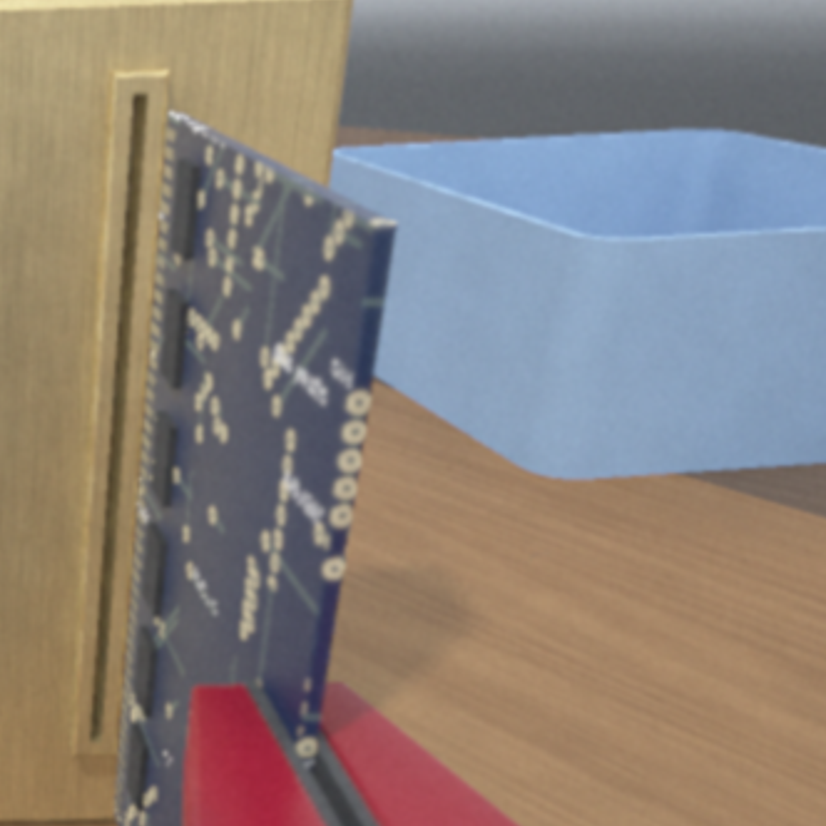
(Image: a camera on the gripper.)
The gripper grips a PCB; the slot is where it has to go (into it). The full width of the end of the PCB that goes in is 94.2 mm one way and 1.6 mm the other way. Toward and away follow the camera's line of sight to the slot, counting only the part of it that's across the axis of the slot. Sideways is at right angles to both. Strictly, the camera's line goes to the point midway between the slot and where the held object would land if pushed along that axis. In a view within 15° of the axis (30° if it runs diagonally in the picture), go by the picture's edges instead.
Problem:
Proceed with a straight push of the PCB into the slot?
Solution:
Yes. It's lined up and straight, so guide it straight in.
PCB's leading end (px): (143, 504)
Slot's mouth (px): (115, 453)
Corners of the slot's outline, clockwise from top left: (131, 111), (147, 110), (102, 730), (90, 730)
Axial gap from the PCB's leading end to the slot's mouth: 18.3 mm
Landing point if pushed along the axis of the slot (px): (115, 453)
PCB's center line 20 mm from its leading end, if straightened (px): (181, 571)
